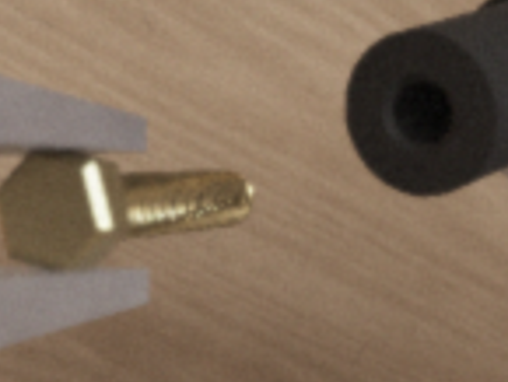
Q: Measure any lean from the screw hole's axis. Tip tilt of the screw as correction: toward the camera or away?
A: As correction, the tip should be tilted 17° toward the camera.
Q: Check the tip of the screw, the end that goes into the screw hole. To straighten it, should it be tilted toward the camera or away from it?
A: Toward the camera
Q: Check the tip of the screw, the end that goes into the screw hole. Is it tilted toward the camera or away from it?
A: Away from it
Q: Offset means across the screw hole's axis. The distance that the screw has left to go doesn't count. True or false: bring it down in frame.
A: False
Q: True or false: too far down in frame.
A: True
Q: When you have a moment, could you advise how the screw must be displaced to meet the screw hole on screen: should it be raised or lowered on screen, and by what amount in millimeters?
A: Raised, 1 mm
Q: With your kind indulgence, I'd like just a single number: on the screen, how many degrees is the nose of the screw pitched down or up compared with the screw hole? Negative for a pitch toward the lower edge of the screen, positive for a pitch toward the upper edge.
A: -5°
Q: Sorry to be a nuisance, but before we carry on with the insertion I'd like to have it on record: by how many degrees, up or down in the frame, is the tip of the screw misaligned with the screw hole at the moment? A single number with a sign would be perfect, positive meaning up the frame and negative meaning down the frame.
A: -5°
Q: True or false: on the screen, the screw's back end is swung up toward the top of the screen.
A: True
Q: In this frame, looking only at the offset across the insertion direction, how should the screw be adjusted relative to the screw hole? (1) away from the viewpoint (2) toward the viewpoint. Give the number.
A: 2
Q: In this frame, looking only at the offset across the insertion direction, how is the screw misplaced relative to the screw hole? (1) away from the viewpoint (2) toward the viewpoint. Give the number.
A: 1
